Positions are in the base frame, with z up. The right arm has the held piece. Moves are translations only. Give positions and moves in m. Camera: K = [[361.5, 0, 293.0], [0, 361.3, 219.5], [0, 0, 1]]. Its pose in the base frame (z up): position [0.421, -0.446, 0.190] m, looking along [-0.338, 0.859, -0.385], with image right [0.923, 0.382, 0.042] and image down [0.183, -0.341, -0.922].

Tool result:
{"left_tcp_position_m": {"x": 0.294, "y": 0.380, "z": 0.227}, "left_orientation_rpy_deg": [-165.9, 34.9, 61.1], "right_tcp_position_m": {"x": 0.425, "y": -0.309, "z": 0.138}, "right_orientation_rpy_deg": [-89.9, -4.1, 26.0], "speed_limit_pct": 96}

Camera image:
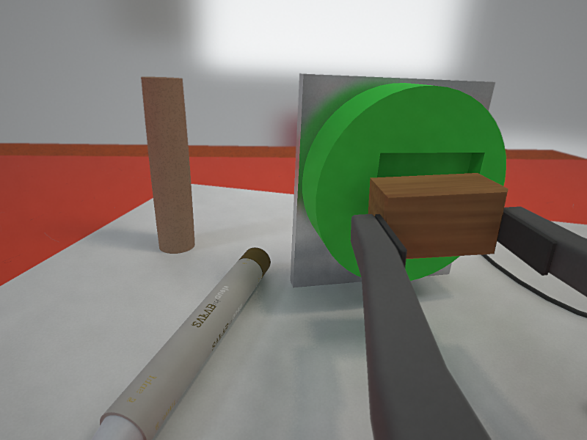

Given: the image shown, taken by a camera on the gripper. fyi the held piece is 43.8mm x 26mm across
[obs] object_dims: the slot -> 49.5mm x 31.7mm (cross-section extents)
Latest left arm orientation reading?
[-165.9, 34.9, 61.1]
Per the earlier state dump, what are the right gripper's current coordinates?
{"x": 0.425, "y": -0.309, "z": 0.138}
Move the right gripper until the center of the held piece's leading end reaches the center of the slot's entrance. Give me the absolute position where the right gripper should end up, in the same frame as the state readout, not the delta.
{"x": 0.427, "y": -0.297, "z": 0.142}
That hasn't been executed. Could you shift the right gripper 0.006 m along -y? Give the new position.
{"x": 0.425, "y": -0.315, "z": 0.138}
